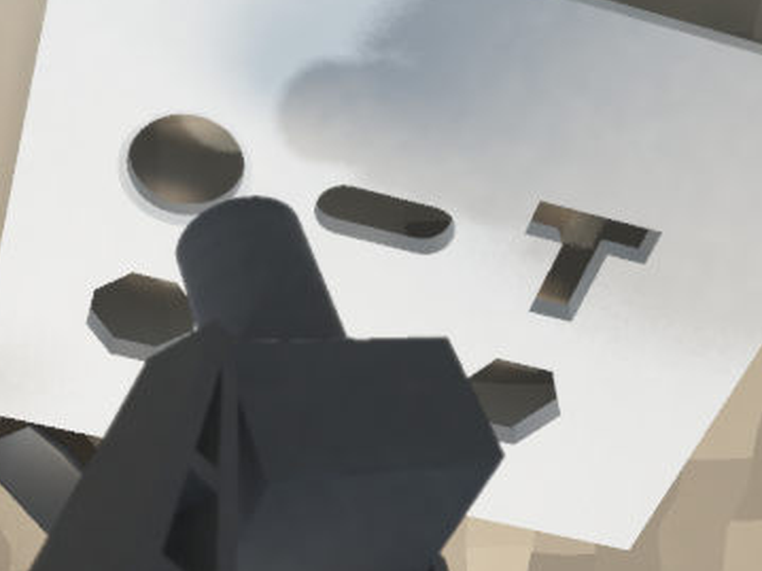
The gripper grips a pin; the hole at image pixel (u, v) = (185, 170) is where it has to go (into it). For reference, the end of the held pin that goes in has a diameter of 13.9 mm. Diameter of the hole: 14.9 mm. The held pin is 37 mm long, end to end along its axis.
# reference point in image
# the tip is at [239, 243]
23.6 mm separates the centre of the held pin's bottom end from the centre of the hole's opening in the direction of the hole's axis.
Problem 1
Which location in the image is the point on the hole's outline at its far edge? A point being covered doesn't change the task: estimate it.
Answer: [179, 219]
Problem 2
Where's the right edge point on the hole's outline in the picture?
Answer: [244, 177]
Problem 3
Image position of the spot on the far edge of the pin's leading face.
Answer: [228, 286]
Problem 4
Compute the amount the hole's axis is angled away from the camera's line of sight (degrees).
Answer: 32°
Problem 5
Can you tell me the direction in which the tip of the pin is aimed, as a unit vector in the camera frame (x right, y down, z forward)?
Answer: [-0.29, -0.69, 0.66]
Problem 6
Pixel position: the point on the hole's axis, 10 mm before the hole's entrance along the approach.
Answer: [177, 214]
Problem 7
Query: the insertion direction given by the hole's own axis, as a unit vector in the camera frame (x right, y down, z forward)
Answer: [0.00, -0.55, 0.83]
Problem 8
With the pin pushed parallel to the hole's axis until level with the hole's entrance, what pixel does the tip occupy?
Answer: [248, 133]
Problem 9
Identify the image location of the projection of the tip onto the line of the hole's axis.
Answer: [166, 282]
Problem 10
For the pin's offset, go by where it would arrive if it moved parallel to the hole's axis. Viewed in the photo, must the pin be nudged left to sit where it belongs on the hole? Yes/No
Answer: Yes
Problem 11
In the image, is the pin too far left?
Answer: No
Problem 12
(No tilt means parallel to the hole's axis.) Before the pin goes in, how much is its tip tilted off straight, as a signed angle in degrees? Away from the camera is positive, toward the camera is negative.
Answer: -10°
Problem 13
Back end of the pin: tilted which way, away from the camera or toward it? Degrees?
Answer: Away from the camera, 10°
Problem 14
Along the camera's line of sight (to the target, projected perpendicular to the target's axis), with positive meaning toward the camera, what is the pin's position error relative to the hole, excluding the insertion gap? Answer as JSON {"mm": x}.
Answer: {"mm": 6.4}
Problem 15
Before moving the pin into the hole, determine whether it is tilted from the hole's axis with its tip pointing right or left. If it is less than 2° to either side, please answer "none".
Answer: Left
